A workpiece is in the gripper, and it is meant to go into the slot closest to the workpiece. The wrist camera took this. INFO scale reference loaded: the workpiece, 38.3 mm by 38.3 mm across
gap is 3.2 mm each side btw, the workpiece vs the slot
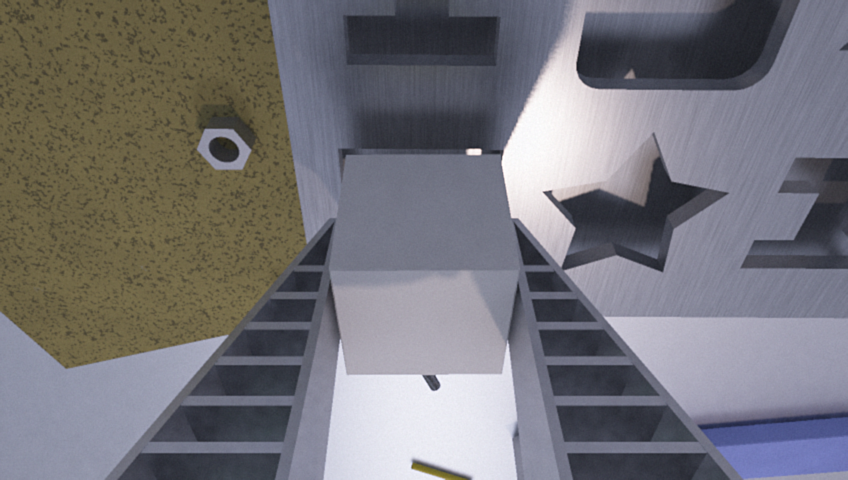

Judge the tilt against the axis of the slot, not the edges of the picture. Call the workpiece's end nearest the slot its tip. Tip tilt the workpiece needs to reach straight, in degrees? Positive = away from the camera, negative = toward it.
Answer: +4°

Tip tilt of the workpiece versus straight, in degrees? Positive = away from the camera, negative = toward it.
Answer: -4°

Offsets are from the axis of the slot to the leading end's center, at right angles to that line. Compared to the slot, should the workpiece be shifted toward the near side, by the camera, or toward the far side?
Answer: Toward the far side, 9.0 mm.

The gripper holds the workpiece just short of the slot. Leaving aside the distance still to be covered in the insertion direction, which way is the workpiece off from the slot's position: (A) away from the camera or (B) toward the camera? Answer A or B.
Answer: B

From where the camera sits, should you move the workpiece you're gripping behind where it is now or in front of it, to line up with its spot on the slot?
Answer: Behind

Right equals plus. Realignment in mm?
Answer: -0.8 mm

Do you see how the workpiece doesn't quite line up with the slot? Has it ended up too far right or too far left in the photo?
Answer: It's ended up too far right.

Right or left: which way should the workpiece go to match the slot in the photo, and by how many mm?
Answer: Left, 0.8 mm
